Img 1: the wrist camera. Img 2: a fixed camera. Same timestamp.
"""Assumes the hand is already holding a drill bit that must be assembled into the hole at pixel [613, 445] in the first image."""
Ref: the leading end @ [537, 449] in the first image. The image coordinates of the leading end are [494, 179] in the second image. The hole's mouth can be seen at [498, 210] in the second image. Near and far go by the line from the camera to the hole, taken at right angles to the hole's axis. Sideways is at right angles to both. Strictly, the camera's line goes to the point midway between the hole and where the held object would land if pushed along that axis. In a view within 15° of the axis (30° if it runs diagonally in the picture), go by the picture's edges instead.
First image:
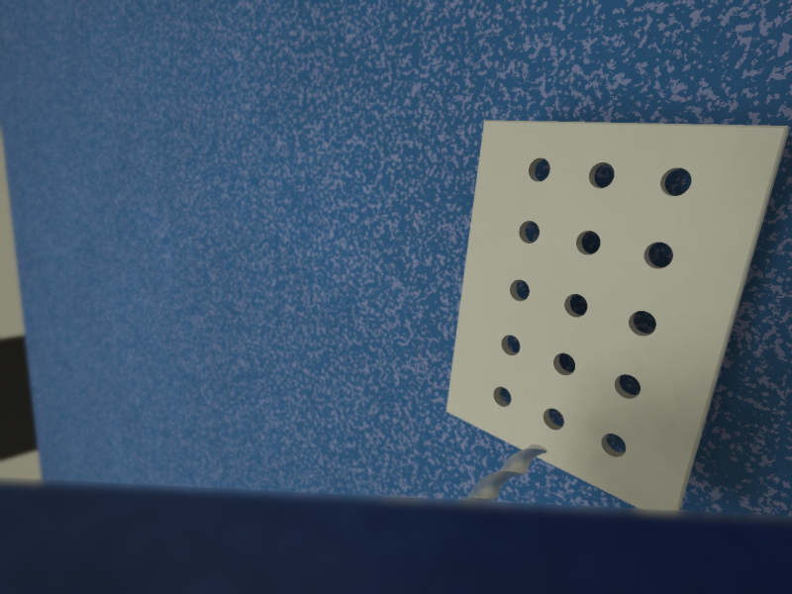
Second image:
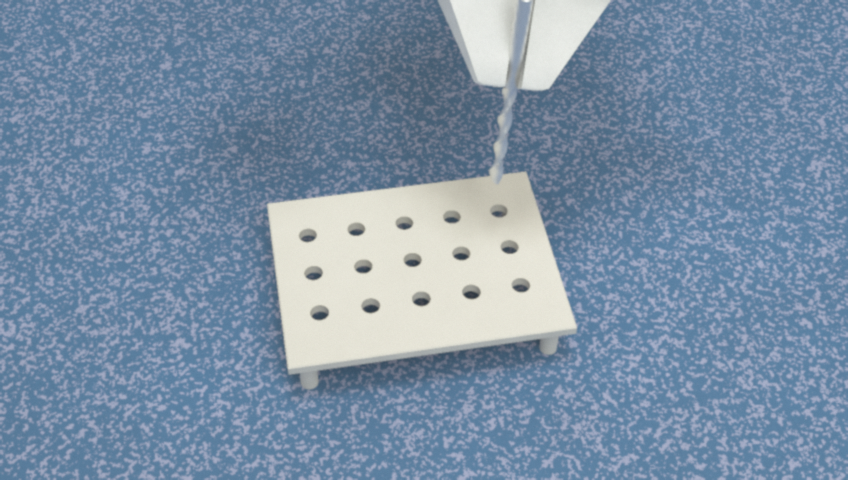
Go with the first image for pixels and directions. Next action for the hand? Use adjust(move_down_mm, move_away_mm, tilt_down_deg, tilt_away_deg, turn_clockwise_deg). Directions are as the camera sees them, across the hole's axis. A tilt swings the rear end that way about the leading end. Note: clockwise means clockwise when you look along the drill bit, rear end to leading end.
adjust(8.8, -0.1, -1, -3, 0)
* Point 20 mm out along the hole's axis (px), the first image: [575, 481]
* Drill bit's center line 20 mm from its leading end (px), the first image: [480, 495]
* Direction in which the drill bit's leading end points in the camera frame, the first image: [0.69, -0.19, 0.69]
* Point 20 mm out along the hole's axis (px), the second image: [502, 164]
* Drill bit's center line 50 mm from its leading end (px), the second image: [517, 42]
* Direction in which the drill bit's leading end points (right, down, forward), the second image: [-0.07, 0.65, 0.76]
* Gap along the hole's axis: 23 mm
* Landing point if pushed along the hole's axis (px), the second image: [490, 231]
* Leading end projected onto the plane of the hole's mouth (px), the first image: [583, 414]
